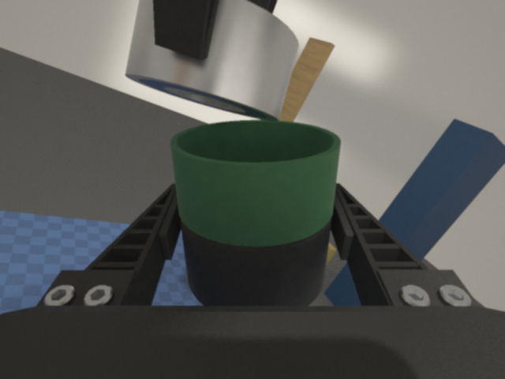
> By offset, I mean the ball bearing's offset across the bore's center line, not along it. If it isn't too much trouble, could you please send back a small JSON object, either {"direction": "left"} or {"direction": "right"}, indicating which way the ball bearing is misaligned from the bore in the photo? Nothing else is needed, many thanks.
{"direction": "left"}

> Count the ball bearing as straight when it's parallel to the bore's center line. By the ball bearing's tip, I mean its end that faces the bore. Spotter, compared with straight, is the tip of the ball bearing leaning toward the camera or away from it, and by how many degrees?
Toward the camera, 14°

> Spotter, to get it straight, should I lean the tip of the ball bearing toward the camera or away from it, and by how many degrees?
Away from the camera, 14°

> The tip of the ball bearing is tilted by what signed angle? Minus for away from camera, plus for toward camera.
+14°

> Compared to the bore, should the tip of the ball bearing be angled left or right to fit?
Right.

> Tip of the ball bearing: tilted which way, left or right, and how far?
17° to the left

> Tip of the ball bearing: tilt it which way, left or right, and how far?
17° to the right

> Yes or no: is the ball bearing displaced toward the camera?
No

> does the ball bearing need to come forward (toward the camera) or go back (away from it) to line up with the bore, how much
forward, 5 mm
